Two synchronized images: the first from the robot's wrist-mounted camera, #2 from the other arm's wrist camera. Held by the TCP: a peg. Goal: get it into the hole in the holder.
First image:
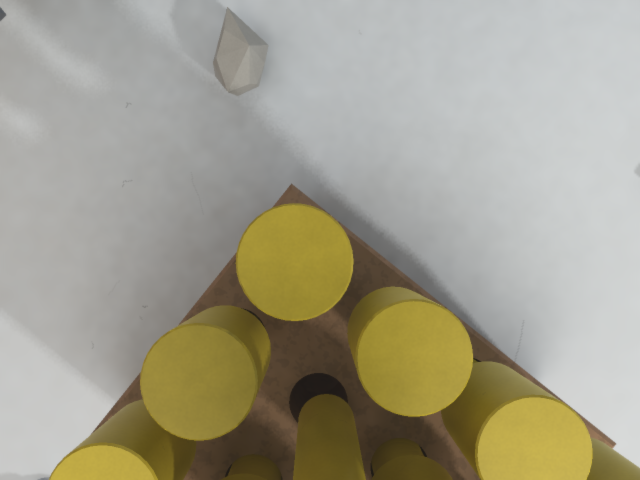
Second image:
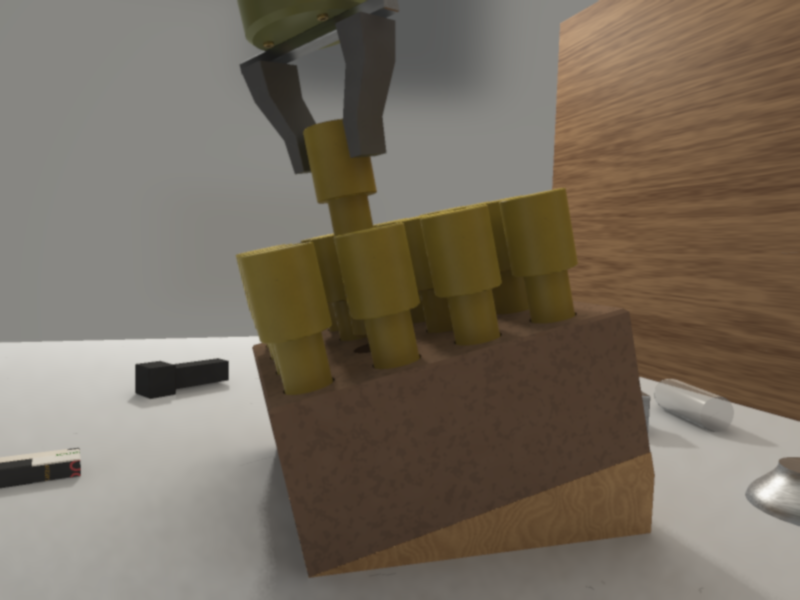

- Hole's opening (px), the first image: (318, 402)
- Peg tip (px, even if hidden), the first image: (326, 419)
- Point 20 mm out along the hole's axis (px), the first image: (318, 423)
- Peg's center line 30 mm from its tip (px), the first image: (328, 463)
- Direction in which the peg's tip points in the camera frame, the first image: [0.00, -0.04, 1.00]
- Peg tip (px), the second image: (373, 333)
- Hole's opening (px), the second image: (375, 346)
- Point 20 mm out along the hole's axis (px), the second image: (366, 306)
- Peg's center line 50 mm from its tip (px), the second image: (353, 231)
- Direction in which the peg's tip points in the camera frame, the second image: [0.18, 0.98, 0.11]
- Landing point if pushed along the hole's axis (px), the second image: (375, 344)
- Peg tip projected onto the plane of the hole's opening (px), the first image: (326, 414)

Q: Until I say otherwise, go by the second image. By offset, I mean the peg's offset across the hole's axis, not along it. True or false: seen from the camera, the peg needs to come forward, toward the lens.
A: True

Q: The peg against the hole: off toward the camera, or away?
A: away

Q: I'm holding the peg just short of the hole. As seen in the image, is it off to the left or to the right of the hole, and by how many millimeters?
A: To the right, 0.7 mm

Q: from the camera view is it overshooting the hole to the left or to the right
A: to the right

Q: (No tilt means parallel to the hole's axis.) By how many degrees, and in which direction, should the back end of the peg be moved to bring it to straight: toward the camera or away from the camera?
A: 2°, toward the camera

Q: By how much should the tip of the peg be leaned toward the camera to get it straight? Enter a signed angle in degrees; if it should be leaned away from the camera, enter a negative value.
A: -2°

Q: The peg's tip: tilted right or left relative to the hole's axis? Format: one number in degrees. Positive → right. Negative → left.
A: -1

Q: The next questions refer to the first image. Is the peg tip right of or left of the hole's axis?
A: Right

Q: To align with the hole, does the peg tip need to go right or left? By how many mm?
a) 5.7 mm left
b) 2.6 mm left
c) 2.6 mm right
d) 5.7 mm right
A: b

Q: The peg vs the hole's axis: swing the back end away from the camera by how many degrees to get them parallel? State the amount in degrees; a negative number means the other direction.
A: -3
